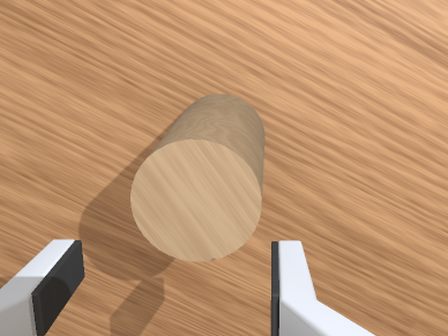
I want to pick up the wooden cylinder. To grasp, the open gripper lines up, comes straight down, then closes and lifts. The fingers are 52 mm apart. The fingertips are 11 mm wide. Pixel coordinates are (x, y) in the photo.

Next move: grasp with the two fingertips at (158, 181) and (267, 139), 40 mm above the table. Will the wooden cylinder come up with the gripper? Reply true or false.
true
